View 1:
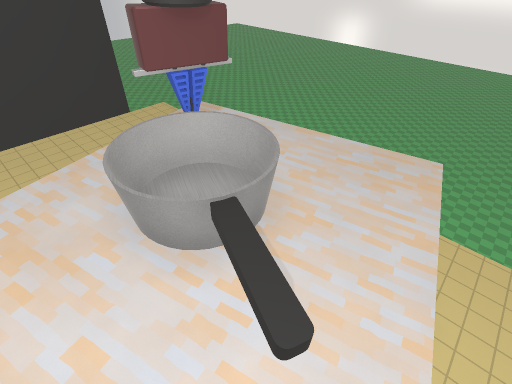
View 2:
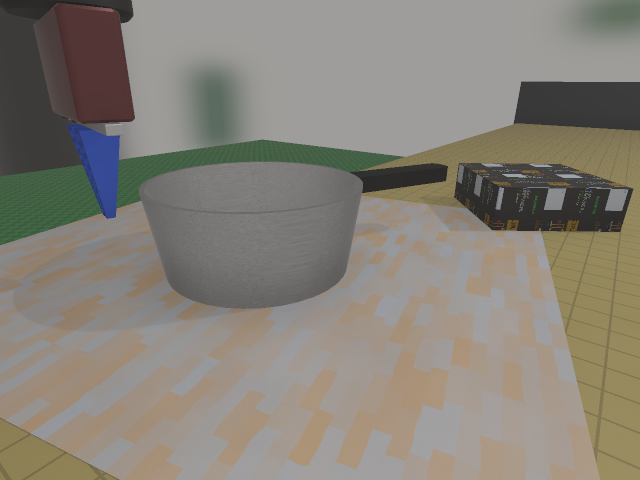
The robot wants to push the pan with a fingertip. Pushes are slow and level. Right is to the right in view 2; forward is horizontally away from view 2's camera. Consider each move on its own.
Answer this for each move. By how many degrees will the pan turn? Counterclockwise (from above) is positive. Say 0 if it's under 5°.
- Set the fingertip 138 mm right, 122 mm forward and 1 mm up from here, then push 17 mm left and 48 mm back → 0
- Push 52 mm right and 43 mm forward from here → -12
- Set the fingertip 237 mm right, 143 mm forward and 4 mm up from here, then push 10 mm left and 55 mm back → -13
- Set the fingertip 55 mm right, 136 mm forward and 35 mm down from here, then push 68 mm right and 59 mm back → -27
